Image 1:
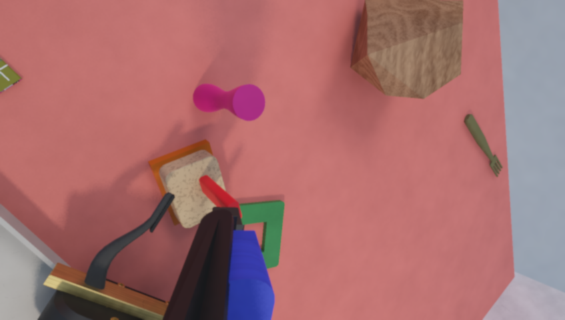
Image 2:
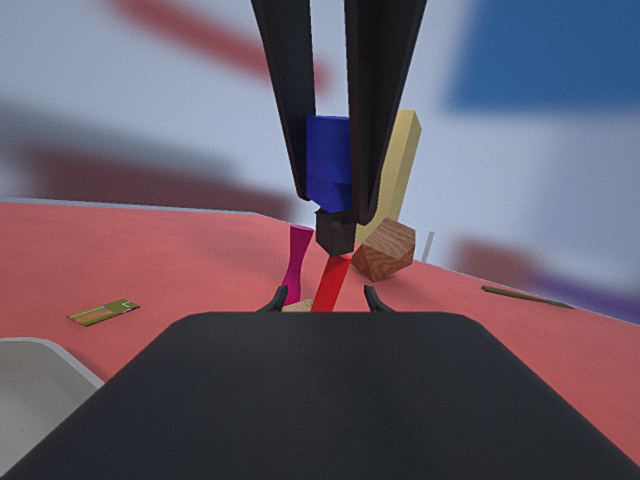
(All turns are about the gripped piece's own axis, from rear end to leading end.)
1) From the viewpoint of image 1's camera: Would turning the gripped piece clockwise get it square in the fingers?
no
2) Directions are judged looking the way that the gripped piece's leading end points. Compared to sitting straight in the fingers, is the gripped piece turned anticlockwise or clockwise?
clockwise
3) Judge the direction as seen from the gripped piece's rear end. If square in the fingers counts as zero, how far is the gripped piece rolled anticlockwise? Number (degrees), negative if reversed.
-19
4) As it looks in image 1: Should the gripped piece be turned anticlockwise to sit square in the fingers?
yes
